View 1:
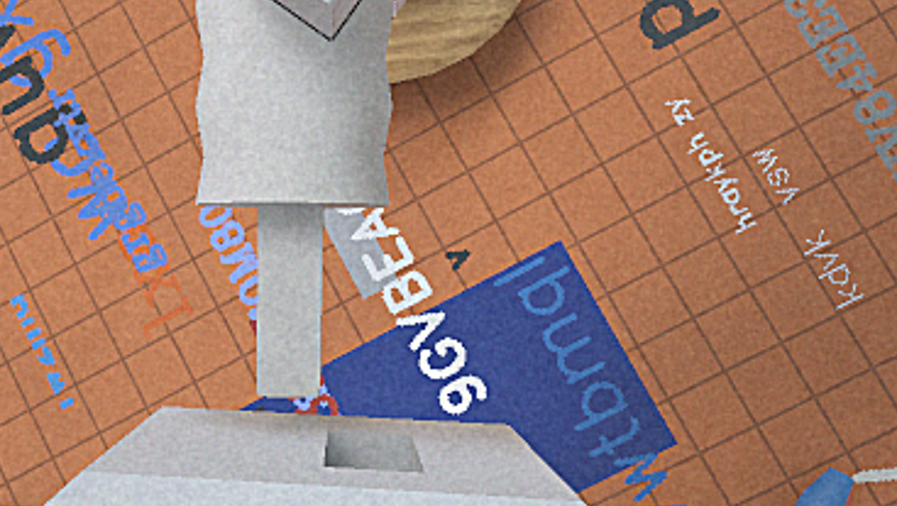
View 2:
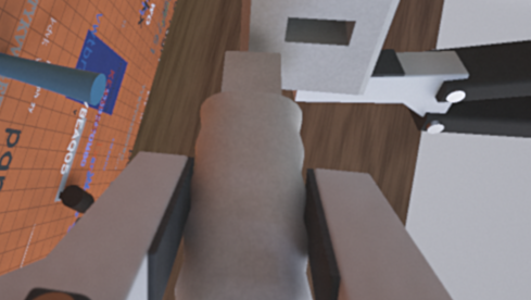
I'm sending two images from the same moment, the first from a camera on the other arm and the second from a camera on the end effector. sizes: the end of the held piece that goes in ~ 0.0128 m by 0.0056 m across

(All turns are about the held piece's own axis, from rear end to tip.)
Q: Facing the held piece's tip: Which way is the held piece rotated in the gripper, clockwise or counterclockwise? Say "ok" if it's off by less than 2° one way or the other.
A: ok
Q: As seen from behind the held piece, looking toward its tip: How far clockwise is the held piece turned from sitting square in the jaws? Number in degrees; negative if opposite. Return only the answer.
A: 0
